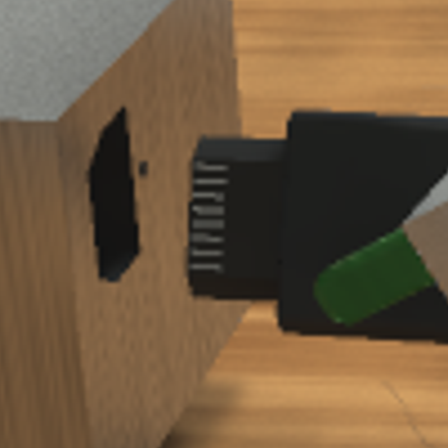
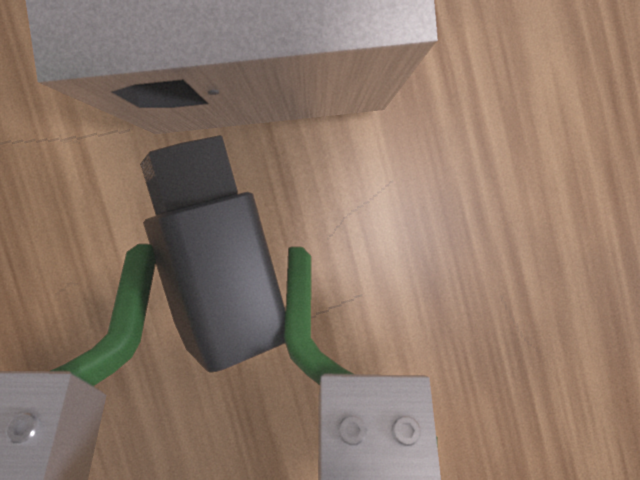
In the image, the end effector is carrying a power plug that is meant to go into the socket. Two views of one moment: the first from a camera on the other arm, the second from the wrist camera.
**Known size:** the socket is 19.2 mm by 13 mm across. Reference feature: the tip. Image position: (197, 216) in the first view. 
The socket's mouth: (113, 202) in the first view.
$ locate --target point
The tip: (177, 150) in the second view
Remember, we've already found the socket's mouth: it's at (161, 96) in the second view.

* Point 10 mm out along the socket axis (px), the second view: (169, 152)
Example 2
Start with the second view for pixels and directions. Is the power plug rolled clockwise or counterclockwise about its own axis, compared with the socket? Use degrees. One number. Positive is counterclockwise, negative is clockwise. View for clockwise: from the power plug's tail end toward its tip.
-26.5
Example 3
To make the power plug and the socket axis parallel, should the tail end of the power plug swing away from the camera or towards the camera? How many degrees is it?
0.4° towards
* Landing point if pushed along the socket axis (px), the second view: (170, 98)
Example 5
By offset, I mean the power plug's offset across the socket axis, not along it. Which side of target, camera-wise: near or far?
Far.
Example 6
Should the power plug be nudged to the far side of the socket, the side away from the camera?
No
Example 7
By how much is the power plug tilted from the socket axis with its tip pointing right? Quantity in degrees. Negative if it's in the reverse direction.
-9.0
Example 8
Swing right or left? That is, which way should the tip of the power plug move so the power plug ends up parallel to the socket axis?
Right
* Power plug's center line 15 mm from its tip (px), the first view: (329, 223)
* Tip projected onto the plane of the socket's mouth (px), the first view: (118, 210)
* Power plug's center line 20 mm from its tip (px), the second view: (207, 254)
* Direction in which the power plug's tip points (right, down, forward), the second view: [-0.25, -0.96, -0.12]
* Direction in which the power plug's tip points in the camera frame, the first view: [-0.98, -0.07, 0.19]
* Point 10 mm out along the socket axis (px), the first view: (196, 208)
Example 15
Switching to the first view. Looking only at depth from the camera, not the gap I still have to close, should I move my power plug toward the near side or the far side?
Toward the near side.
